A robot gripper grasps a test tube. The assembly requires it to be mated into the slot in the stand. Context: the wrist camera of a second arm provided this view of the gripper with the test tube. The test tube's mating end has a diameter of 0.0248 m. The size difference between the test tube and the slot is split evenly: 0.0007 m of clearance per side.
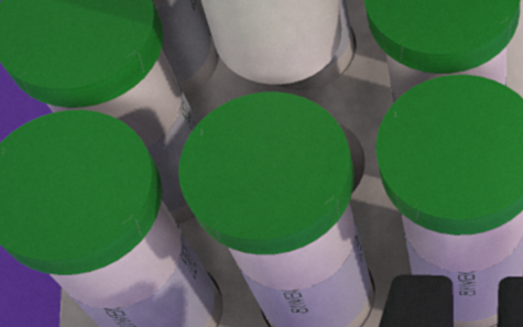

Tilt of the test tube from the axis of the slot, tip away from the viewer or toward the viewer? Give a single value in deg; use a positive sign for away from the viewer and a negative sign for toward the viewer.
0

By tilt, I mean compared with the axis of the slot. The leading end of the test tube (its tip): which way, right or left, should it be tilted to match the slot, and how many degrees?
Right, 3°

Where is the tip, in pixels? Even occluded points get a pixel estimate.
(278, 35)

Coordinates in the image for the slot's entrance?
(310, 164)

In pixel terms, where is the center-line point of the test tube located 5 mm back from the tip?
(275, 18)

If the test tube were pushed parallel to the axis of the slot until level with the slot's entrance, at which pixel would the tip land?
(317, 159)

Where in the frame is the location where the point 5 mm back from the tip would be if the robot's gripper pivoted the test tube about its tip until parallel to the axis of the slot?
(273, 18)
